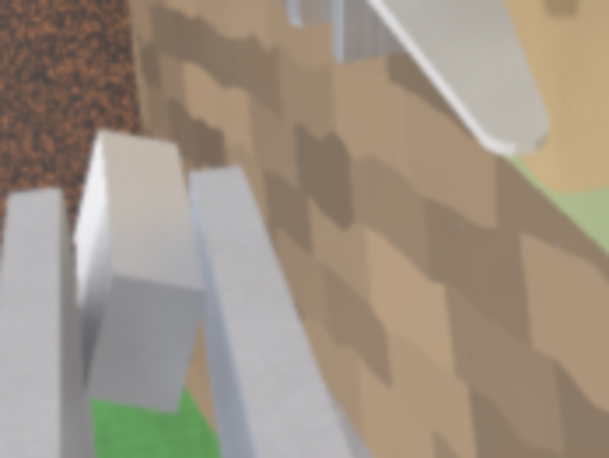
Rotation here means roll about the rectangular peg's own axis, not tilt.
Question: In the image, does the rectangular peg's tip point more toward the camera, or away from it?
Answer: away

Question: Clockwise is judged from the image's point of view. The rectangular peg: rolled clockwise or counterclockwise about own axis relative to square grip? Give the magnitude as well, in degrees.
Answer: 19° clockwise
